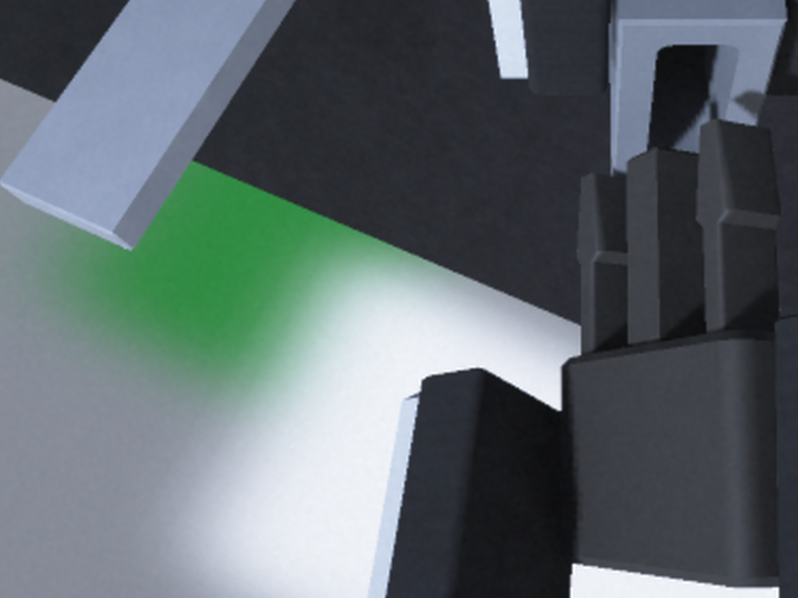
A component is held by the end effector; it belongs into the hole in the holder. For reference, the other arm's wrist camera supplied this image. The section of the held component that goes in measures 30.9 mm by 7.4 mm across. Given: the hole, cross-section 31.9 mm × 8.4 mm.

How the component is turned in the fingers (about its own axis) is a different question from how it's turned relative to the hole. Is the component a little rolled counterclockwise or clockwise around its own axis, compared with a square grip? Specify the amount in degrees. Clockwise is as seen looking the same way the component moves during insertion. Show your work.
Across its leading end, its midline runs from (641, 151) to (695, 160)
Square in the fingers, that would run from (652, 148) to (684, 163)
So it's rolled about 27° counterclockwise
=> 27 deg counterclockwise
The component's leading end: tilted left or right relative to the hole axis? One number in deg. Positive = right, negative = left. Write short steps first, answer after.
Leading end at (668, 155)
30 mm back along its center line: (674, 430)
If it were straight, that would be at (678, 422)
The difference has a component of 5.4 px left
At about 9.76 px/mm, that's 5.4 / 9.76 = 0.6 mm
Its rear end leans asin(0.6 / 30) = 1° that way, so its leading end points right
=> 1
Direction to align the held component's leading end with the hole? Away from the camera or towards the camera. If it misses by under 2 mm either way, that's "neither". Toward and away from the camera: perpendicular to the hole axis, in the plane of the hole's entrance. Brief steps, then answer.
Leading end at (668, 155), hole at (686, 122)
Gap along the axis ≈ 2.8 mm
Pushed straight in, it lands at (667, 133)
Its miss has a component of 10.7 px away from the camera
Scale that way ≈ 4.19 px/mm
Offset = 10.7 / 4.19 = 2.6 mm
=> Towards
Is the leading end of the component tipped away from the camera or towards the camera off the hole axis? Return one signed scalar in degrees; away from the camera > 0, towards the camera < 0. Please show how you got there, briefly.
If it were straight, the component would be seen about 63° from end-on
It's seen about 74° from end-on
Its rear end leans 74 - 63 = 11° away from the camera, so its leading end points towards the camera
=> -11
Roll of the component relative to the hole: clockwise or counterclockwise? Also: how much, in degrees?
30 deg clockwise
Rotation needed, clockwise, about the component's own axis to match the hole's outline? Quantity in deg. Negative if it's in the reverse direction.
-30
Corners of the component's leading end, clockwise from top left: (579, 178), (715, 118), (772, 129), (630, 185)
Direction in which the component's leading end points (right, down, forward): [0.00, -0.96, 0.30]
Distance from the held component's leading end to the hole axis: 3.4 mm
